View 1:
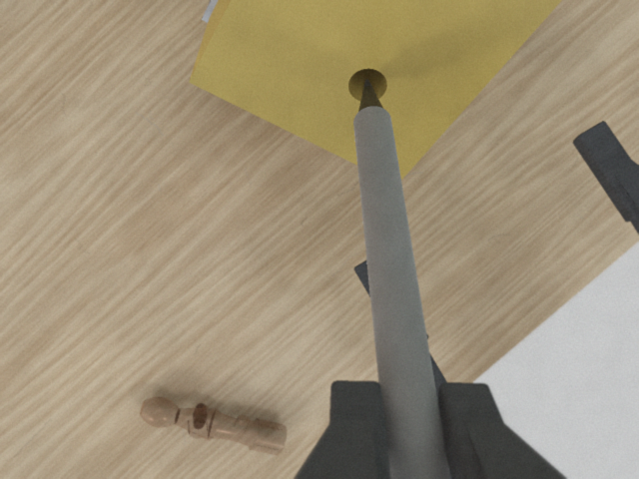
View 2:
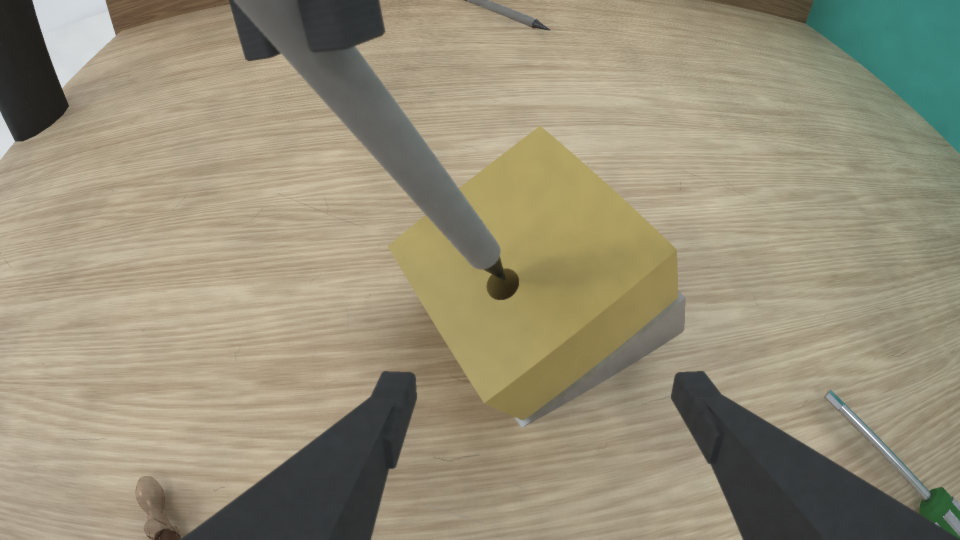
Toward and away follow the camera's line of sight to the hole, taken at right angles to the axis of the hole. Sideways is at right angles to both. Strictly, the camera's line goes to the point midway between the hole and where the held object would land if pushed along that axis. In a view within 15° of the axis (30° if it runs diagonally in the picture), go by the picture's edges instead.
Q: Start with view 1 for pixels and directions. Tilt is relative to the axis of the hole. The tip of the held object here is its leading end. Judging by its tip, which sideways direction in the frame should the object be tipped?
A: Right
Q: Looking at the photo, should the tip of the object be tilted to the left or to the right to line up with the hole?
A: To the right.
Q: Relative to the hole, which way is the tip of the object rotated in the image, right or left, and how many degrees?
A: Left, 3 degrees
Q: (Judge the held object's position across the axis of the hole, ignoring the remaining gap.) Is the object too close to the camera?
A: Yes.
